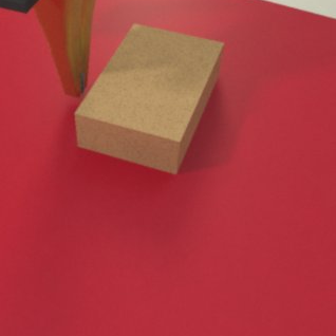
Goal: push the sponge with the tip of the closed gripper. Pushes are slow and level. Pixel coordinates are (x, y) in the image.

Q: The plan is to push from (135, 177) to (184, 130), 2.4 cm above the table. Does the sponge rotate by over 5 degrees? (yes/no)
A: yes
